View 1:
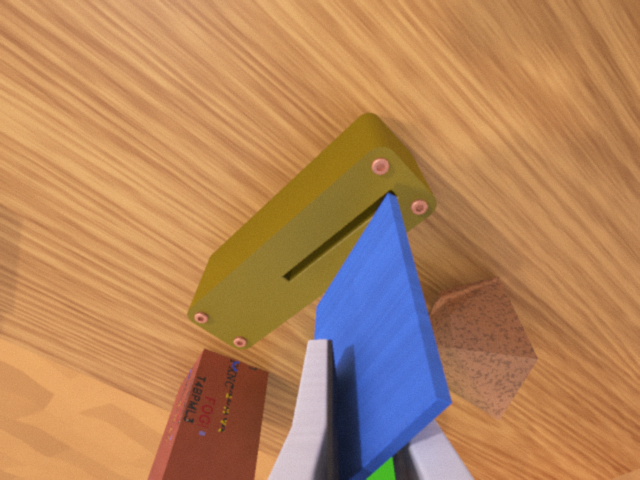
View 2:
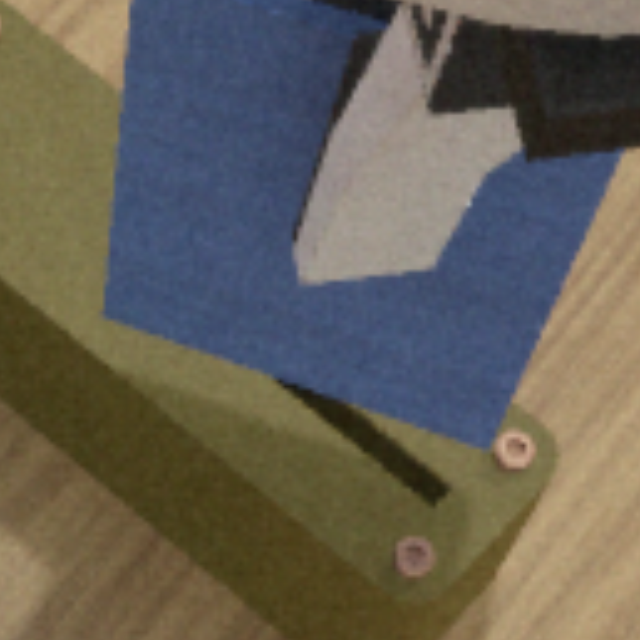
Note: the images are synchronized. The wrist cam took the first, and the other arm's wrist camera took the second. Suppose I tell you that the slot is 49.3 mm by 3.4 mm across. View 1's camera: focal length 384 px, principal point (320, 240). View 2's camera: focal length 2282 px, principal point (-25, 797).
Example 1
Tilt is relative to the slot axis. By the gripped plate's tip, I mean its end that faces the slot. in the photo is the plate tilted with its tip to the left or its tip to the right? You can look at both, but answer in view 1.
right
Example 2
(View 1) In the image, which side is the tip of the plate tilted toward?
Right
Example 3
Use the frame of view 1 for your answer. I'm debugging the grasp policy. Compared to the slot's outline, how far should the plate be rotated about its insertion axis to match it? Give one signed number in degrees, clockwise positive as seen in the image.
21°
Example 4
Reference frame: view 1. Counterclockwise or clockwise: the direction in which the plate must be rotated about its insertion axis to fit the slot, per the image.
clockwise
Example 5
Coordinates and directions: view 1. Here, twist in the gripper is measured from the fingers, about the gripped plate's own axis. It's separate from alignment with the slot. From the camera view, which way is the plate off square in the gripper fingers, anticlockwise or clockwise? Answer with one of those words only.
clockwise
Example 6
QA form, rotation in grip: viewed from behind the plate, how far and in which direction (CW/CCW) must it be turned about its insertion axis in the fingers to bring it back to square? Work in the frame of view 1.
31° CCW
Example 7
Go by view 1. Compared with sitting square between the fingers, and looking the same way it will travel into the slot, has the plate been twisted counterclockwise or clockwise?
clockwise
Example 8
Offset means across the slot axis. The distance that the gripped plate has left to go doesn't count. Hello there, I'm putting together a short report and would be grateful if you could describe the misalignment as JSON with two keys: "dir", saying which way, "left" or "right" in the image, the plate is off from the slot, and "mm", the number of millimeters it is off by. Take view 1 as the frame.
{"dir": "right", "mm": 4.7}
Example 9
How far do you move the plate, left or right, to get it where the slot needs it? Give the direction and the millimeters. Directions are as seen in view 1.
4.7 mm left
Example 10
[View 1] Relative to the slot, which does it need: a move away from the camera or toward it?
toward
